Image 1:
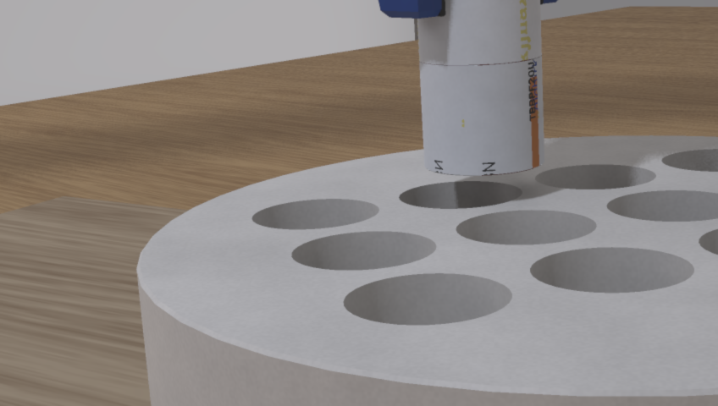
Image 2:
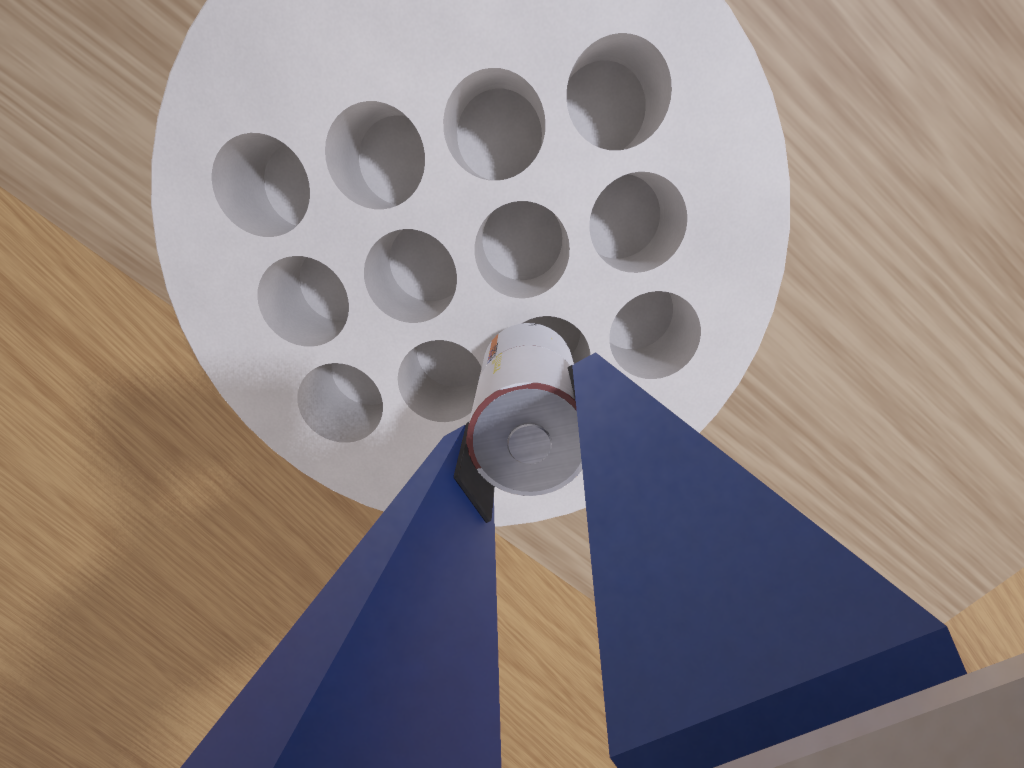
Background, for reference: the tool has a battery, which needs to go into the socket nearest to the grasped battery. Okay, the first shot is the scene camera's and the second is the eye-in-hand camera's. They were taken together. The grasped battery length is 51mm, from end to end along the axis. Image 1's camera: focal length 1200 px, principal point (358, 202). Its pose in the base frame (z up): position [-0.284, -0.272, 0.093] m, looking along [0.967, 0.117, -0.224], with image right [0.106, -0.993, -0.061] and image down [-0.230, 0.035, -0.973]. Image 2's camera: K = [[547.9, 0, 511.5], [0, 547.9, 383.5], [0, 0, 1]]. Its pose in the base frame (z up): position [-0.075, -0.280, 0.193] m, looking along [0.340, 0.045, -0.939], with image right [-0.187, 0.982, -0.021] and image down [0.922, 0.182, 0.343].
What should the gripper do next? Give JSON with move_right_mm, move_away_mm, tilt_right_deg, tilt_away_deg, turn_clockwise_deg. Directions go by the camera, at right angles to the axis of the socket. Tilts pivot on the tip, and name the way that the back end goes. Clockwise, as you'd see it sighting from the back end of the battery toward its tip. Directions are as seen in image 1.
{"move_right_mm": -5.4, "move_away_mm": -1.0, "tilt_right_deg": 0, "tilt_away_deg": 0, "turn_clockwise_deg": 0}
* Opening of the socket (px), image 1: (460, 194)
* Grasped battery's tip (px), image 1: (484, 164)
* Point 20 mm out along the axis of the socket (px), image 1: (456, 103)
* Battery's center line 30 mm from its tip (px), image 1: (479, 25)
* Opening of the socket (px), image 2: (546, 359)
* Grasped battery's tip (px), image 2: (527, 366)
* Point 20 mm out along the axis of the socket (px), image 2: (548, 382)
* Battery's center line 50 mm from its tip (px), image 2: (529, 442)
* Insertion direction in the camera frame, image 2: [0.02, -0.34, 0.94]
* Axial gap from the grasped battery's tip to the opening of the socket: 6.2 mm
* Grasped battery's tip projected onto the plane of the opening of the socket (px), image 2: (527, 359)
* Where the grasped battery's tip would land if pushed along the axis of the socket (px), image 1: (485, 192)
